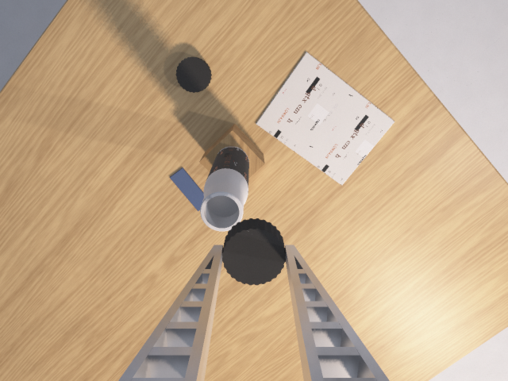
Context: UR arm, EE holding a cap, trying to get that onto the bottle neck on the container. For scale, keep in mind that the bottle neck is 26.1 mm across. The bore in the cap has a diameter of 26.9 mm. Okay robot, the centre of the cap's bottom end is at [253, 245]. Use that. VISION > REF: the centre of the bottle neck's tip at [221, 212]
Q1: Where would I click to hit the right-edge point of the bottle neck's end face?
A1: [242, 214]
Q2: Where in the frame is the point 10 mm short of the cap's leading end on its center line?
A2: [253, 254]
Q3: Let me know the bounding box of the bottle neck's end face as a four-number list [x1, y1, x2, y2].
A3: [201, 192, 242, 230]
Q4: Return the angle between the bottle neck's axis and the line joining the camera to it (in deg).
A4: 23
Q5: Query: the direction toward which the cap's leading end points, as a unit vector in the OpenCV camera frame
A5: [0.00, -0.32, 0.95]
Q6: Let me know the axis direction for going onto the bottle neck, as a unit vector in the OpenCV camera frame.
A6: [-0.01, -0.32, 0.95]
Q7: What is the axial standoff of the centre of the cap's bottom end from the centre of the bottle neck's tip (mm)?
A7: 29
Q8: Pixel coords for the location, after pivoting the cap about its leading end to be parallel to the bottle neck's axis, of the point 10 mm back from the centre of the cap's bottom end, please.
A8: [254, 255]
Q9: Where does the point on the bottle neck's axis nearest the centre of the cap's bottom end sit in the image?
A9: [217, 232]
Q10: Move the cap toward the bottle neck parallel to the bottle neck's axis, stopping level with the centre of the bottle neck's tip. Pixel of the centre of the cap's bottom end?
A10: [253, 223]
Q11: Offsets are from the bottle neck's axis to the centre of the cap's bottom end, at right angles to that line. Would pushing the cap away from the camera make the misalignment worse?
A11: Yes
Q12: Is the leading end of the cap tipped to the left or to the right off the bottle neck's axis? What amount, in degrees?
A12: 0°
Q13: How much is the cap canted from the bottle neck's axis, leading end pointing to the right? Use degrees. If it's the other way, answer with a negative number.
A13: 0
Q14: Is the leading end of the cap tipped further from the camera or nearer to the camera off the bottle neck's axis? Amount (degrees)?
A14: 0°
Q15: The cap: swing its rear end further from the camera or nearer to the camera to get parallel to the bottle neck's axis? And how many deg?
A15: 0°
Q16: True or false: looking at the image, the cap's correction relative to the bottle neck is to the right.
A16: False
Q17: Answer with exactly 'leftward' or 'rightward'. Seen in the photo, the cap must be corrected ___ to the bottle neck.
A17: leftward
